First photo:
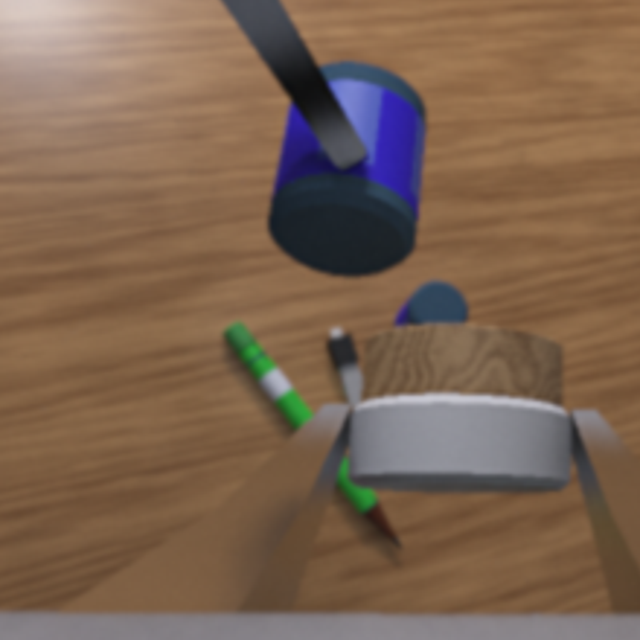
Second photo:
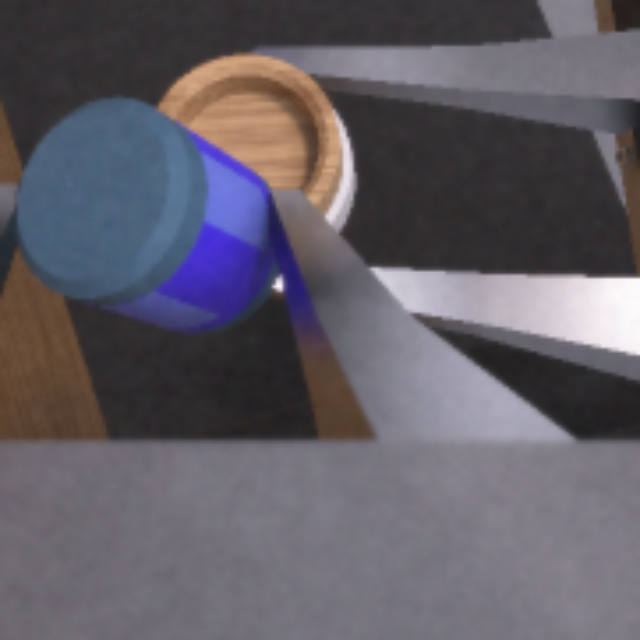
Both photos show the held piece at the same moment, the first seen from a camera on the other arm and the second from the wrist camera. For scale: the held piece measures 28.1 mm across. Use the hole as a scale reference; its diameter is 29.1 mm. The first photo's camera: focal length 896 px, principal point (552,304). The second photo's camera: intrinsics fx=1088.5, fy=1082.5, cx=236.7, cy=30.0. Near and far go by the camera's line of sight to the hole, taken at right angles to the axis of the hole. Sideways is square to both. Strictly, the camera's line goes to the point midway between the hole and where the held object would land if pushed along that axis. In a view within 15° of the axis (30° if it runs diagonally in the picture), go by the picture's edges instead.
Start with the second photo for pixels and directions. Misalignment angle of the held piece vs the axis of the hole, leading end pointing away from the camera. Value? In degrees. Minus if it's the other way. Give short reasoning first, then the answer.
Leading end at (212,248)
30 mm back along its center line: (113,201)
If it were straight, that would be at (174,197)
The difference has a component of 30.6 px further from the camera
At about 6.83 px/mm, that's 30.6 / 6.83 = 4.5 mm
Its back end leans asin(4.5 / 30) = 9° that way, so its leading end points nearer to the camera
Final answer: -9
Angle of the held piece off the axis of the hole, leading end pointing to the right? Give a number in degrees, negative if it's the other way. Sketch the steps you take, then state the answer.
Leading end at (212,248)
30 mm back along its center line: (113,201)
If it were straight, that would be at (174,197)
The difference has a component of 55.9 px to the left
At about 7.34 px/mm, that's 55.9 / 7.34 = 7.6 mm
Its back end leans asin(7.6 / 30) = 15° that way, so its leading end points to the right
Final answer: 15
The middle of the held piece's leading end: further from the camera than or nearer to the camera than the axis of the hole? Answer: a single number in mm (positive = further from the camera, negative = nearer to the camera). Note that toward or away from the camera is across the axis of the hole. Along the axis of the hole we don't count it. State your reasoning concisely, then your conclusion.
The second photo: leading end at (212,248), hole at (241,143)
The first photo: leading end at (341,242), hole at (465,346)
Let g be the gap along the axis, d the offset away from the second photo's camera, and s the offset to the right in the second photo
s ≈ -13.4 mm
In the second photo it looks -13.2 mm out along the axis: 0.35 g + 0.93 d + 0.09 s = -13.2
In the first photo it looks 18.9 mm out along the axis: 0.98 g - 0.1 d + 0.18 s = 18.9
Solving: g = 19.7 mm, d = -20.3 mm
Final answer: -20.3
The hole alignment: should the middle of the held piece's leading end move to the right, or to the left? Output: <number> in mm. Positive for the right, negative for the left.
13.4
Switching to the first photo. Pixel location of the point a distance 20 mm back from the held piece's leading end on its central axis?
(352,162)
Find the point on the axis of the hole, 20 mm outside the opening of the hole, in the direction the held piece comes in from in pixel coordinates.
(469,243)
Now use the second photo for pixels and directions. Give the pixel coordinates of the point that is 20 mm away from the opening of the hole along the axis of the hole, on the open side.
(223,106)
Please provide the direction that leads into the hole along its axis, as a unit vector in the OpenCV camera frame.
[0.15, 0.41, 0.90]
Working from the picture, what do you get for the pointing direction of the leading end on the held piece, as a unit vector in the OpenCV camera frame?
[0.44, 0.38, 0.82]
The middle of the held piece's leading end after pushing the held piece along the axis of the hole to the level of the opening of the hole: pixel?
(231,273)
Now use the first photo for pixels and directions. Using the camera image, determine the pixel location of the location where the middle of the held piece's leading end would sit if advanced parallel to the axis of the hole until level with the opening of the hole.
(333,344)
